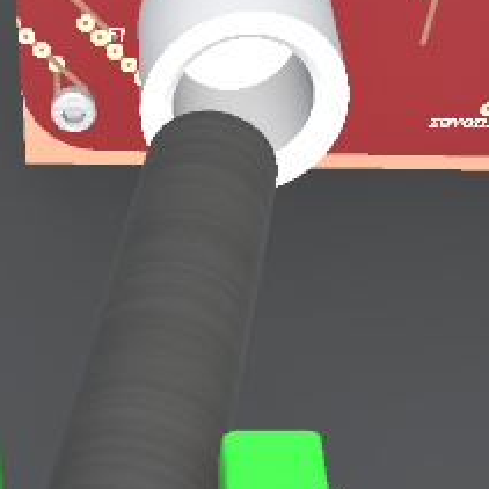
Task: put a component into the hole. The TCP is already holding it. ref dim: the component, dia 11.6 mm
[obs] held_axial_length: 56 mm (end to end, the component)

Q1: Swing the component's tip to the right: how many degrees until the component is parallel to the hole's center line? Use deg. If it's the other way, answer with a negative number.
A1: -11.6
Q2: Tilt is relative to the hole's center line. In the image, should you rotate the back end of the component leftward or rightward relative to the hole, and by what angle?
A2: Rightward, 11.6°
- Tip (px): (211, 168)
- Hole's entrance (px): (243, 110)
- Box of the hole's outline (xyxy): [173, 44, 315, 168]
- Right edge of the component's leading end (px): (277, 167)
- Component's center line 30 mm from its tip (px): (148, 428)
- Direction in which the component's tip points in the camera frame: [0.20, -0.80, 0.57]
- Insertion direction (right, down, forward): [0.00, -0.81, 0.59]
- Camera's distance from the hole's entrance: 10.7 cm
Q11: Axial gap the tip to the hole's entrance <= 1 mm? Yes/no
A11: No
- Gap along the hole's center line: 8.3 mm
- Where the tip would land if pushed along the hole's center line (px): (206, 111)
